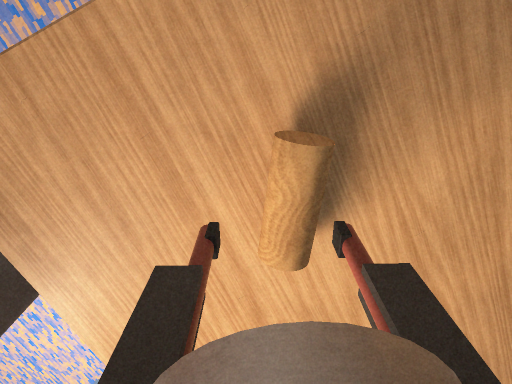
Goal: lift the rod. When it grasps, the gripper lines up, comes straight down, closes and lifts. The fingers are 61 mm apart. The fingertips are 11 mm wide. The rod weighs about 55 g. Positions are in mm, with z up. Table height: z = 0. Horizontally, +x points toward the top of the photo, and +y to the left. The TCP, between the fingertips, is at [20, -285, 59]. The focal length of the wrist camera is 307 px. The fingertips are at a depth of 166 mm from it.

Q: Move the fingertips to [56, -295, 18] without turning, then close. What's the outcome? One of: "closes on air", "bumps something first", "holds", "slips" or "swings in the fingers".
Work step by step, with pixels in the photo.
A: Open fingertips: [241, 150] and [340, 149]
Their height above the table: 18 mm
Way in: clear.
The fingers overlap it by 19 mm from their tips.
Width at the pads: 36 mm
Once gripped, the pads press on it head-on.
Weight: about 55 g
Center of mass: [293, 201], 35 mm horizontally from the middle of where it's gripped
The pads can hold that.
Answer: holds

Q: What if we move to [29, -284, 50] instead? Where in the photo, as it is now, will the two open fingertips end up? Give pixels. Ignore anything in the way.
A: [219, 211] and [329, 210]

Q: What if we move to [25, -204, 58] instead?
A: [70, 224] and [183, 223]
